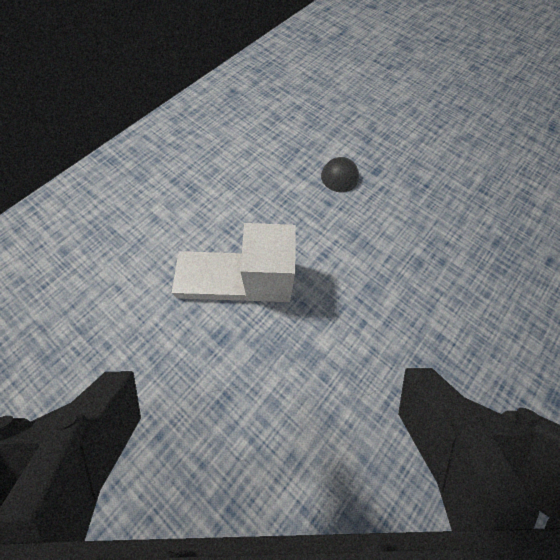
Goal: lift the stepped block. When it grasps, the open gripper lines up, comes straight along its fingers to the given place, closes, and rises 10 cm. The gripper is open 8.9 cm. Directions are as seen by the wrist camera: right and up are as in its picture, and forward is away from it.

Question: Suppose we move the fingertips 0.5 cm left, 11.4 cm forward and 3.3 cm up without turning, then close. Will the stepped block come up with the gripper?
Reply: No.

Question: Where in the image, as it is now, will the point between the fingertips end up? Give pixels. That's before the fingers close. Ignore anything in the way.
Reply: [269, 287]

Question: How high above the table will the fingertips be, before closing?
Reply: 5.4 cm
